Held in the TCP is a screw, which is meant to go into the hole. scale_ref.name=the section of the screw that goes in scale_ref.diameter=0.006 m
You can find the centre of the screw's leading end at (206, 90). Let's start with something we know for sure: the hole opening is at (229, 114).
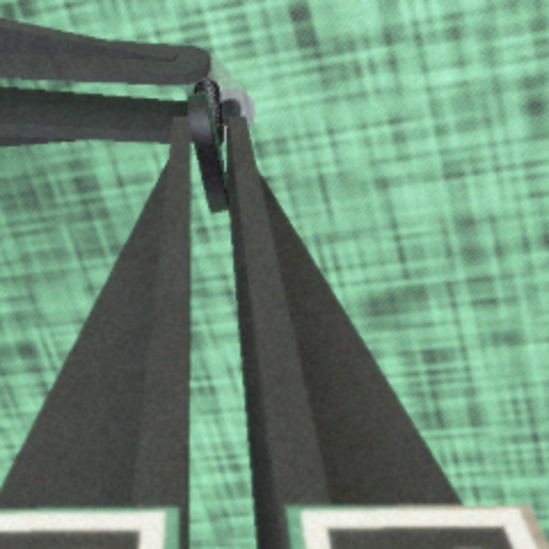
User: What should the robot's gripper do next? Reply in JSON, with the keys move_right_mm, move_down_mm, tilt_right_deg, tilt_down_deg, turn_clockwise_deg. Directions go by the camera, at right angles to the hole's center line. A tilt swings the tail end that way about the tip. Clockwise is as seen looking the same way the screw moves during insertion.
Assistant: {"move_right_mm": 5.7, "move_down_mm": 6.8, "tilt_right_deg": 14, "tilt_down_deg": 4, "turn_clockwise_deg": 0}
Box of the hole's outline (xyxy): [216, 101, 242, 126]
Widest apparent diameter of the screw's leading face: 27 px
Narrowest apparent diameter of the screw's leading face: 25 px
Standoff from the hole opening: 2 mm
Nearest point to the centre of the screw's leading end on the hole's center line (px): (231, 117)
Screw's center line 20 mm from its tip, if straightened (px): (232, 128)
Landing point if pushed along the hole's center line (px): (204, 88)
